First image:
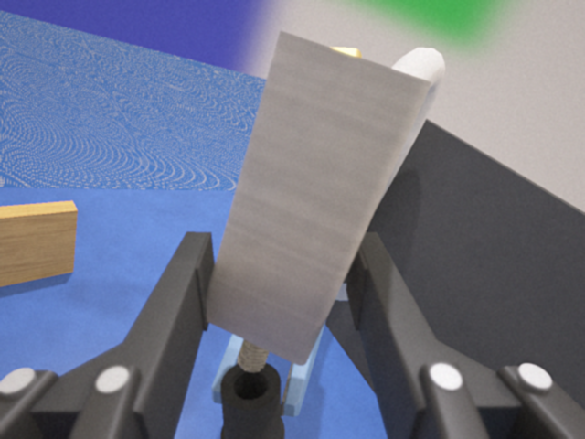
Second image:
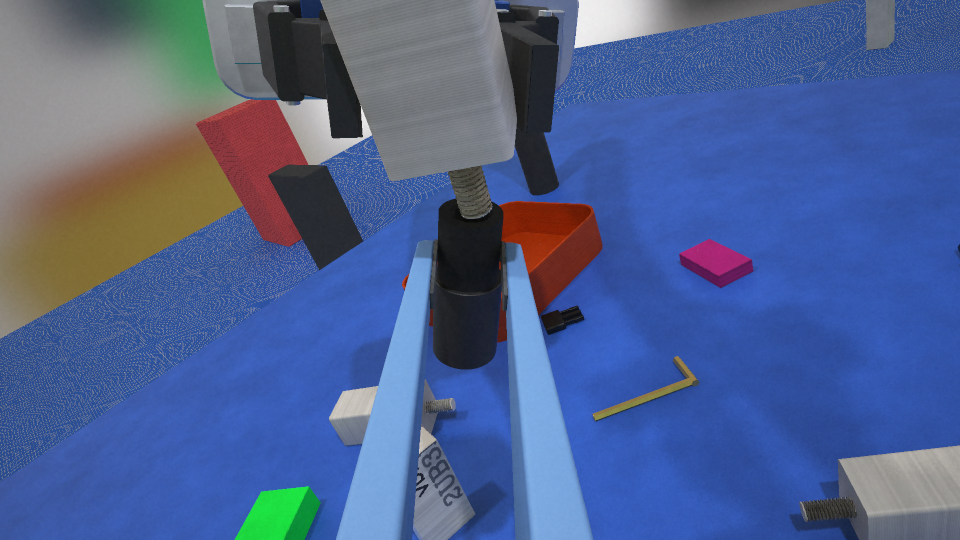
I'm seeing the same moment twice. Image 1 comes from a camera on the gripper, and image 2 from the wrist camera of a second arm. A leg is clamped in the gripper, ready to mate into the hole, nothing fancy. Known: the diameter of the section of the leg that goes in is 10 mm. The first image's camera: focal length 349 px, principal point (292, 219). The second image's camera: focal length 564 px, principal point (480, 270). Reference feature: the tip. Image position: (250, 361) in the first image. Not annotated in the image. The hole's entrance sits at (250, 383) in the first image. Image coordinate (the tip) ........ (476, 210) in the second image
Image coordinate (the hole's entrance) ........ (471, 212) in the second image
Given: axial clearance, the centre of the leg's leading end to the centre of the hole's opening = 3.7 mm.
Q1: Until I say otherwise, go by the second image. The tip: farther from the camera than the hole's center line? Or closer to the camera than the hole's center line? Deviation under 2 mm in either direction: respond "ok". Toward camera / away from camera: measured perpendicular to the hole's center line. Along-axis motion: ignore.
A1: Closer
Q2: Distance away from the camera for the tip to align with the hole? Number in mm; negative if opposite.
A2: 5.7
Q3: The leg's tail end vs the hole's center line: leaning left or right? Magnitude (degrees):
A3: Left, 17°
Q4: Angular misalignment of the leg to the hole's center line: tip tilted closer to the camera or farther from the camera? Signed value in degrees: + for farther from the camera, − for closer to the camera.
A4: 4
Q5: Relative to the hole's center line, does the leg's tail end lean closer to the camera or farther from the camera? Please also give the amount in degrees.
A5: Closer, 4°
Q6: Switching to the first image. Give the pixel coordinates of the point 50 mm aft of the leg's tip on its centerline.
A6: (296, 237)
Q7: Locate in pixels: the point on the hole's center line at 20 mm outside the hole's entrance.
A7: (248, 335)
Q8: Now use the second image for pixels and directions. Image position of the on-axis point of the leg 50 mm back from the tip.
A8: (426, 40)
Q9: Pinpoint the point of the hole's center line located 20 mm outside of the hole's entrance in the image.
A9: (473, 150)
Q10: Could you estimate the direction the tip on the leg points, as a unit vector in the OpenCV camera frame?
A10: [0.24, 0.77, 0.59]
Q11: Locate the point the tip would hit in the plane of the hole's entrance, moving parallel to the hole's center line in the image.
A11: (476, 221)
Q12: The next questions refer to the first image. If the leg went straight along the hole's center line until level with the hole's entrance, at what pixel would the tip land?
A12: (251, 369)
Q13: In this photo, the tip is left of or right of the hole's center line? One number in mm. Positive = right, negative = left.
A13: 0.3
